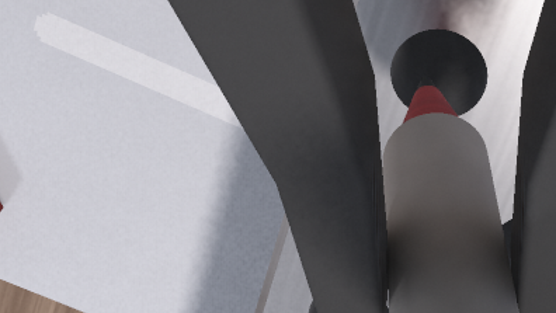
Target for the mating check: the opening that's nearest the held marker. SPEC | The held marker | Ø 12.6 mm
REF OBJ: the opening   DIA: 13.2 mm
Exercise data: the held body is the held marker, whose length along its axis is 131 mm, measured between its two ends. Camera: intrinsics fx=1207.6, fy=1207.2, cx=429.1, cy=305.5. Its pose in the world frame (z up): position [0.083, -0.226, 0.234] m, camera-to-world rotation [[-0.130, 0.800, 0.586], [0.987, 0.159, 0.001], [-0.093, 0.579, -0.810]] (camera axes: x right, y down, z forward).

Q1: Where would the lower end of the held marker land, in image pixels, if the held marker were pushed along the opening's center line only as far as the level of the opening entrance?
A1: [425, 79]
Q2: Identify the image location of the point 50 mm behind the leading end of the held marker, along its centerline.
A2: [450, 285]
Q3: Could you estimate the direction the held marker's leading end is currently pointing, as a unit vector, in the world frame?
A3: [0.04, -0.14, -0.99]
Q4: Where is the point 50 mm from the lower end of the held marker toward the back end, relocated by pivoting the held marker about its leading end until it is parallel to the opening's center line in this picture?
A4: [378, 291]
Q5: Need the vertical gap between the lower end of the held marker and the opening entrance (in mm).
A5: 0.2 mm
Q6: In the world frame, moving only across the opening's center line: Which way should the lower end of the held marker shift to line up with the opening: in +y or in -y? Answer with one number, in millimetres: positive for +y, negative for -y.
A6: 1.7
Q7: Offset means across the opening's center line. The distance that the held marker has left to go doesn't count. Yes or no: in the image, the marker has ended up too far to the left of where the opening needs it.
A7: Yes
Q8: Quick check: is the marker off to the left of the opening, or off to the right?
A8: It's off to the left.
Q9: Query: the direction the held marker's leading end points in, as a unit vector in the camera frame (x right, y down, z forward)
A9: [-0.05, -0.57, 0.82]
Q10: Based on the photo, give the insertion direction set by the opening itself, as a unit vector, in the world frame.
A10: [0.00, 0.00, -1.00]
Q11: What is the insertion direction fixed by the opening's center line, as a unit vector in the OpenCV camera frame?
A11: [0.09, -0.58, 0.81]
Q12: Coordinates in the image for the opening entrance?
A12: [438, 75]
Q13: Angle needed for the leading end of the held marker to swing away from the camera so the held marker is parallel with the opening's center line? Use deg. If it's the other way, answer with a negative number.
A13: -3
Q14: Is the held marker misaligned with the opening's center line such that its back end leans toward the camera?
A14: Yes
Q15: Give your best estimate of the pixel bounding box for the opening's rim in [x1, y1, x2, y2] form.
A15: [390, 29, 487, 119]
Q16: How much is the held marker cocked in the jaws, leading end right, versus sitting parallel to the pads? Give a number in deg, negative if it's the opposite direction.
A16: -4
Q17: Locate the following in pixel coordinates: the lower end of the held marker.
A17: [425, 80]
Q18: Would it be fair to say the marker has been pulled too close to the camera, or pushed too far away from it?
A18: pushed
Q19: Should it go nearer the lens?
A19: Yes
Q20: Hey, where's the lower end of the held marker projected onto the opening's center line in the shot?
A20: [438, 76]
